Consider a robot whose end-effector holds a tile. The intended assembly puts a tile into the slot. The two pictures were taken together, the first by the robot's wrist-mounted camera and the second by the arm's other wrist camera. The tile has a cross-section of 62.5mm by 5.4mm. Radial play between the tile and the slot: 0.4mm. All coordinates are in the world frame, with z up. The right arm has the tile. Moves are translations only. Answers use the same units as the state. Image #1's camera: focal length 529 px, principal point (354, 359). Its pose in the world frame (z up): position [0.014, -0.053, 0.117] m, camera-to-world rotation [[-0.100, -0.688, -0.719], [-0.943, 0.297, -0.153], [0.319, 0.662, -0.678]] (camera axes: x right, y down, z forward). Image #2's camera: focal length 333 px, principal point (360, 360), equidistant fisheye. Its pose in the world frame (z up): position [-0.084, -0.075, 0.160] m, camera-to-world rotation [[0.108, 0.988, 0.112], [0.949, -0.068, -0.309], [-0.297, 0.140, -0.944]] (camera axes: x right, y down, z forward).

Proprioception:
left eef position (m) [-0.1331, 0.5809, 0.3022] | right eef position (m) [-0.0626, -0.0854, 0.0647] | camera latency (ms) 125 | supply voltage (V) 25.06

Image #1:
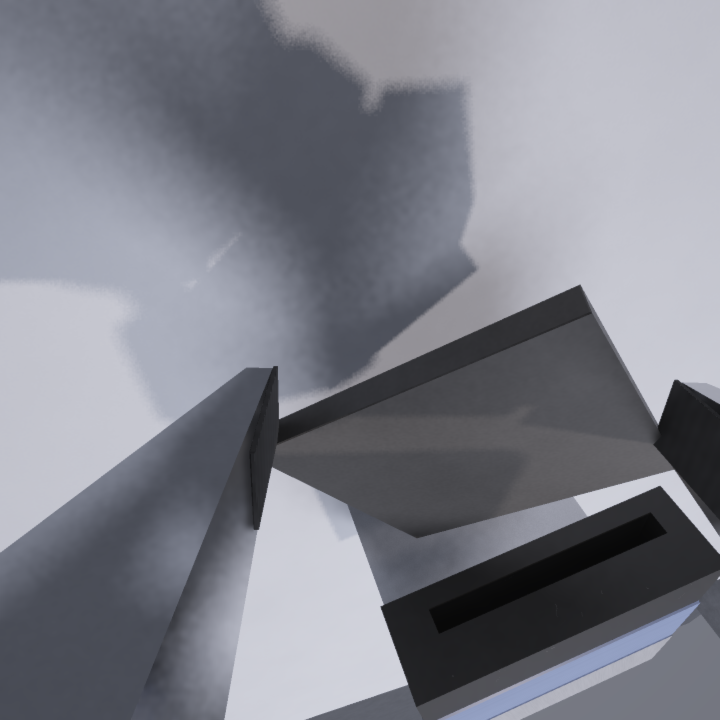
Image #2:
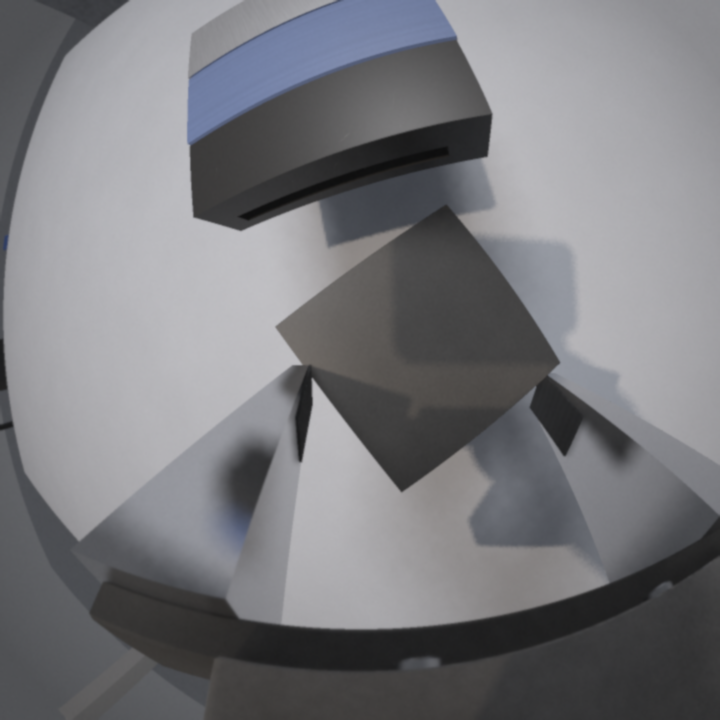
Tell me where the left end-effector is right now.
[-0.1331, 0.5809, 0.3022]
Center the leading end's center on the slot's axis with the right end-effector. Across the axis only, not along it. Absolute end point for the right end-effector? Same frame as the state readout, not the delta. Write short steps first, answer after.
Now at [-0.0626, -0.0854, 0.0647]
Move by [0.0000, -0.0004, 0.0099]
x: -0.0626 + 0.0000 = -0.0626
y: -0.0854 - 0.0004 = -0.0858
z: 0.0647 + 0.0099 = 0.0746
Answer: [-0.0626, -0.0858, 0.0746]
